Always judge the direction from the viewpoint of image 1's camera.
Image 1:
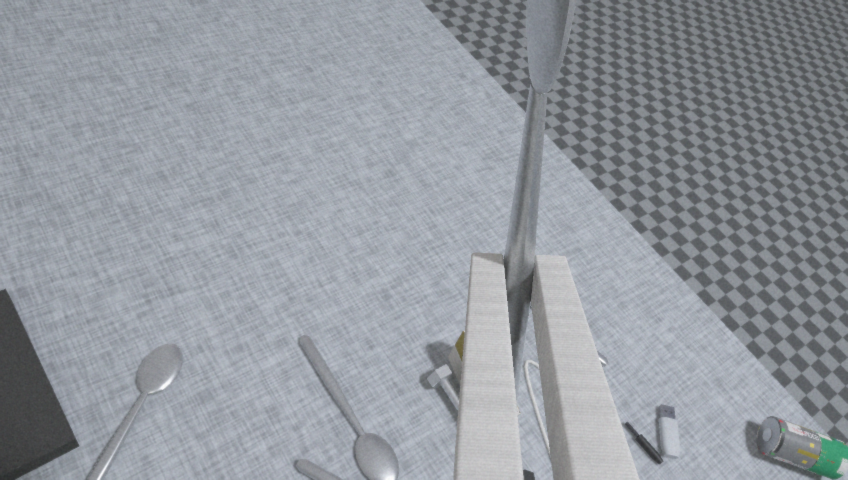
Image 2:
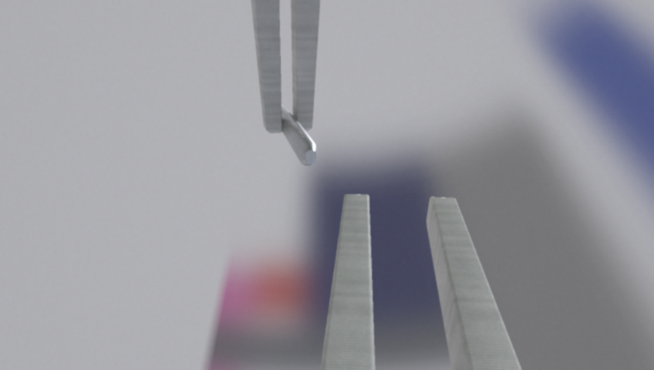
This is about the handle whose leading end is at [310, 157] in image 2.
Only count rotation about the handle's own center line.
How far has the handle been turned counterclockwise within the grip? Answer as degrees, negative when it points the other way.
4

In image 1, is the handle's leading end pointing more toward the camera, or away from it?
away
